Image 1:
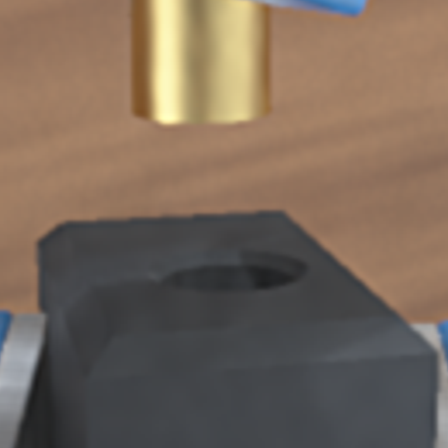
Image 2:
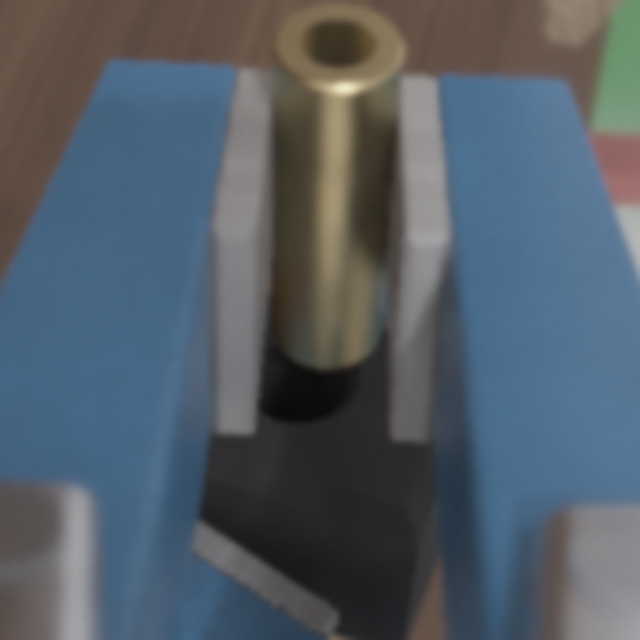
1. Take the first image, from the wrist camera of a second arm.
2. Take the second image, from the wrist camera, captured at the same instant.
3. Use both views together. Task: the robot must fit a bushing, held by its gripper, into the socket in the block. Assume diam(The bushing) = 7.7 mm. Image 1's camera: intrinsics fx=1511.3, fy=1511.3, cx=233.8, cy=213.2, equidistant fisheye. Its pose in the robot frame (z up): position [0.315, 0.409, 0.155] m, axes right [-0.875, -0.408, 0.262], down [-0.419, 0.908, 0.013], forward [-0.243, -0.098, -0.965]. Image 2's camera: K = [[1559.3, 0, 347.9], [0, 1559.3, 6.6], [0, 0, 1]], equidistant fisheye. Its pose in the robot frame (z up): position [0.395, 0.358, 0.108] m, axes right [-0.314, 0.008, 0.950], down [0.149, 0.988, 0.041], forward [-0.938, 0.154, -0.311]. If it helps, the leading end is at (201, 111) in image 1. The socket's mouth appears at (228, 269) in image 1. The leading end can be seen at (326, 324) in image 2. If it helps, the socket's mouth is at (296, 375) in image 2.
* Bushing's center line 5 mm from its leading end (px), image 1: (200, 21)
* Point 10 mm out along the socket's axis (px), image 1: (227, 99)
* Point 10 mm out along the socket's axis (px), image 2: (298, 290)
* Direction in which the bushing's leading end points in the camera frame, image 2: [-0.04, 0.77, 0.63]
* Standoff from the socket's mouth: 9.8 mm
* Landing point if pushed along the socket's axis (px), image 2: (323, 407)
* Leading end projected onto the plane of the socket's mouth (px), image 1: (203, 284)
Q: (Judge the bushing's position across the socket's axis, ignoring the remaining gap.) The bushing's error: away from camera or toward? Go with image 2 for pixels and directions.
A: Toward the camera.
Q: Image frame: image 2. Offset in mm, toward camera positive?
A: 2.8 mm
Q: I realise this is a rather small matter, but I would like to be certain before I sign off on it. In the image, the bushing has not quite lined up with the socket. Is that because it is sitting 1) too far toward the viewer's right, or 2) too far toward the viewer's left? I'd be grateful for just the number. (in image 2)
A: 1
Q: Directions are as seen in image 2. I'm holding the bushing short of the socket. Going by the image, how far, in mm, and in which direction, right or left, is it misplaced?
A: 2.0 mm, right
